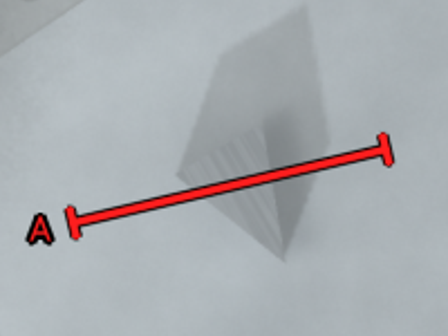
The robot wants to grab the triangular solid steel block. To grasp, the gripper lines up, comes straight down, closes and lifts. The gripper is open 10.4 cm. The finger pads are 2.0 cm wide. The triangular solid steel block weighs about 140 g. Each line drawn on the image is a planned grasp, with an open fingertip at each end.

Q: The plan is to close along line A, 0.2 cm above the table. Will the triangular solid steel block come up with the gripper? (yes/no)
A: yes
